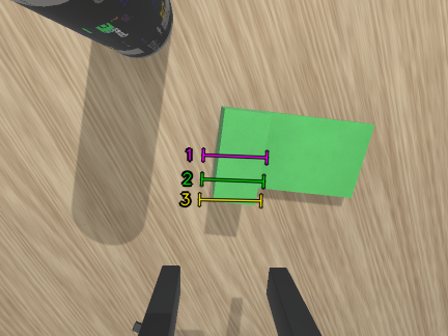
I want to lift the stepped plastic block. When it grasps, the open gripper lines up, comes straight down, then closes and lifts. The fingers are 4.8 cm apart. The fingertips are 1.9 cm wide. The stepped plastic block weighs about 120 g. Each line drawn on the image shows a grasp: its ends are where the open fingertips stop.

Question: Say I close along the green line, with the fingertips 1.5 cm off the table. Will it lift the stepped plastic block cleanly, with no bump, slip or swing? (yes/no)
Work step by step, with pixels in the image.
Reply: Open fingertips: (201, 179) and (263, 181)
Way in: clear.
The fingers overlap it by 3.1 cm from their tips.
Width at the pads: 2.8 cm
Once gripped, the pads press on it head-on.
Weight: about 120 g
Center of mass: (268, 153), 3.6 cm horizontally from the middle of where it's gripped
The pads can hold that.
Answer: yes
